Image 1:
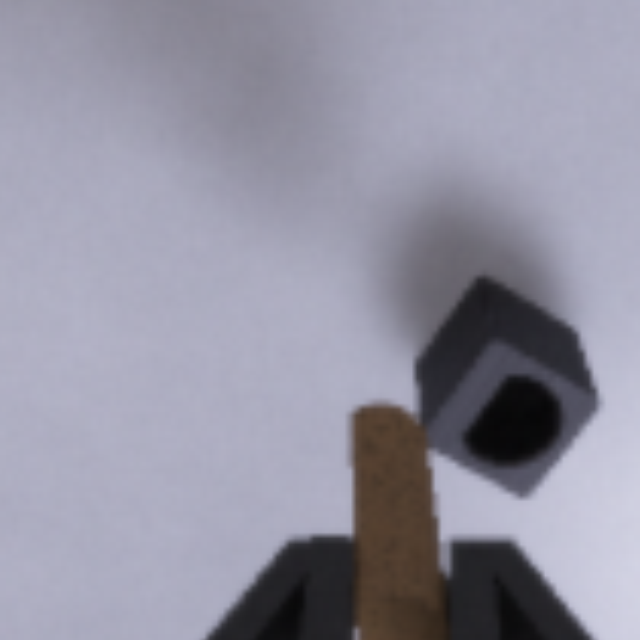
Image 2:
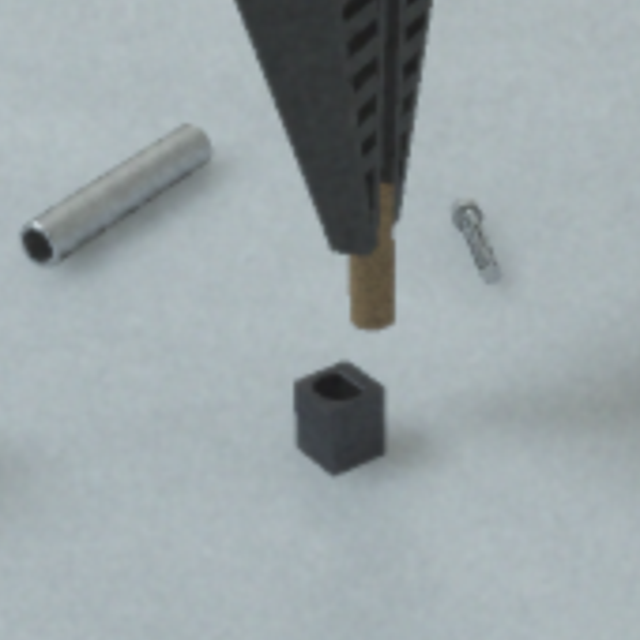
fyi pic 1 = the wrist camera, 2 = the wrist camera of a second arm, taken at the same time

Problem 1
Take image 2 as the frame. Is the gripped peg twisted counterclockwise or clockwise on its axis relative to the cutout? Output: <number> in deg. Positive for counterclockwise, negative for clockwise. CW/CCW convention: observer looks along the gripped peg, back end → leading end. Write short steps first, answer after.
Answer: Across its leading end, its midline runs from (351, 315) to (394, 322)
Matched to the cutout, that would run from (359, 309) to (387, 328)
So it's rolled about 33° counterclockwise
Answer: 33
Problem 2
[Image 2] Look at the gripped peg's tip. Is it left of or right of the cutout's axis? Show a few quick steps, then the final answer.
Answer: Leading end at (373, 318), cutout at (339, 385)
Gap along the axis ≈ 7.9 mm
Pushed straight in, it lands at (373, 353)
Its miss has a component of 35.1 px right
Scale that way ≈ 5.19 px/mm
Offset = 35.1 / 5.19 = 6.8 mm
Answer: Right
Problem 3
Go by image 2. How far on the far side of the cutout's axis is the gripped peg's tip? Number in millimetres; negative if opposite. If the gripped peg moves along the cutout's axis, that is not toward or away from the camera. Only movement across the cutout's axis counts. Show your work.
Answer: Image 2: leading end at (373, 318), cutout at (339, 385)
Image 1: leading end at (379, 446), cutout at (510, 422)
Let g be the gap along the axis, d the offset away from image 2's camera, and s the offset to the right in image 2
s ≈ 6.8 mm
In image 2 it looks 12.7 mm out along the axis: 0.83 g + 0.55 d - 0.01 s = 12.7
In image 1 it looks -12.1 mm across the axis (right is positive): -0.99 d - 0.15 s = -12.1
Solving: g = 8.0 mm, d = 11.2 mm
Answer: 11.2
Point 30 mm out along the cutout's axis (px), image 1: (548, 610)
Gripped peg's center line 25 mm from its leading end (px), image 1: (390, 616)
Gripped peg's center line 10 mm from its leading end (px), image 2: (371, 274)
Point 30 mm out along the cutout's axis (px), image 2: (335, 247)
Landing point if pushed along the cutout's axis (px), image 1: (377, 403)
